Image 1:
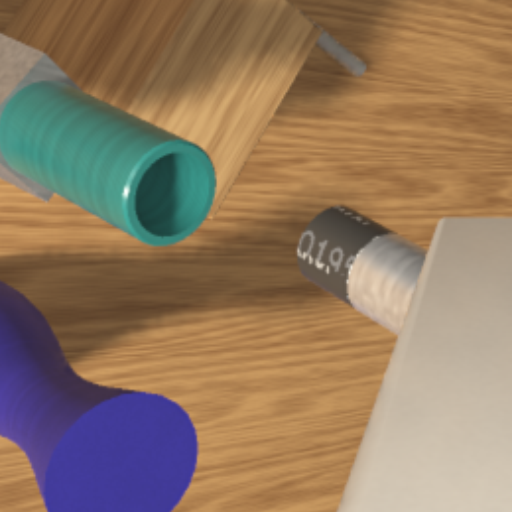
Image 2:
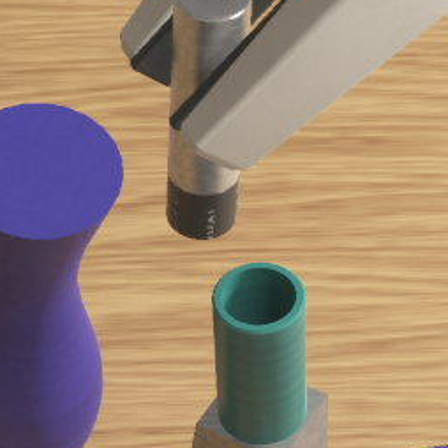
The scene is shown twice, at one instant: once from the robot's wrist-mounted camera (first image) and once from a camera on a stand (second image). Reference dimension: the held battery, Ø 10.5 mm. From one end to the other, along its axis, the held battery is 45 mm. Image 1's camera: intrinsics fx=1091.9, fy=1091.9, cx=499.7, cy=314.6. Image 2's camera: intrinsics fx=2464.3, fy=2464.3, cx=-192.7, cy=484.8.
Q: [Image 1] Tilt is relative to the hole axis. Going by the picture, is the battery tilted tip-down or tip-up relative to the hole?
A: tip-up
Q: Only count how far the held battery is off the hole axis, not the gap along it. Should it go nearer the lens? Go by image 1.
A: Yes
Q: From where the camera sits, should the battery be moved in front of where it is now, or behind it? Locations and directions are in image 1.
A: in front
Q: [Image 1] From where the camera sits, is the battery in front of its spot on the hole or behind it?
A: behind
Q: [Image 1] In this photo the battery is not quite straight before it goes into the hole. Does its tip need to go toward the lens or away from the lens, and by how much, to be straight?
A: Toward the lens, 3°
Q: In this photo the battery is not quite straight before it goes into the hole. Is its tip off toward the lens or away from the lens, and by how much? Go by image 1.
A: Away from the lens, 3°
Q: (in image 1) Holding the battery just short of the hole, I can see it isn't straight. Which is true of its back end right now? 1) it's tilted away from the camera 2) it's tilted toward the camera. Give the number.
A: 2
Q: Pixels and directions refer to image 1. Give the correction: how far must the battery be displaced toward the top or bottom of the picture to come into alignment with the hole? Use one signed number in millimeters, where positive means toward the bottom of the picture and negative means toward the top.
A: +3 mm
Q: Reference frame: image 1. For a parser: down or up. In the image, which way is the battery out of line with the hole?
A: up
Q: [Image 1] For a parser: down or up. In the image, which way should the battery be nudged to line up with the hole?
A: down
